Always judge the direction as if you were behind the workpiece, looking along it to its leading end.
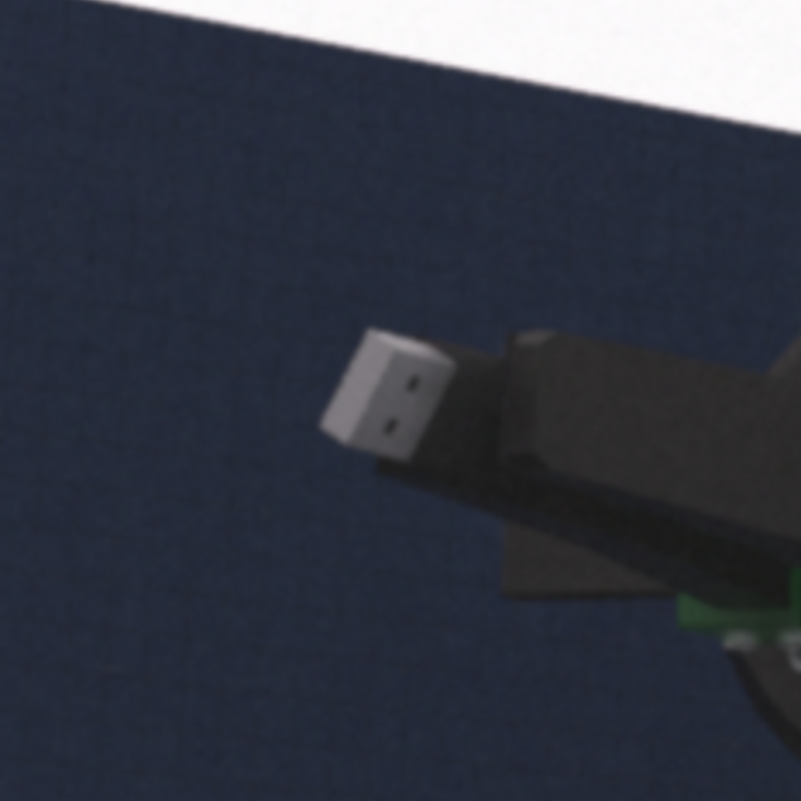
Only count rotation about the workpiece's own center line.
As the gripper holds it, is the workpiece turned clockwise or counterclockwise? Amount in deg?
29.6° counterclockwise
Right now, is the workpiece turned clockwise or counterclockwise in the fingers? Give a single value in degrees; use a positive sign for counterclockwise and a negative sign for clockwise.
+29.6
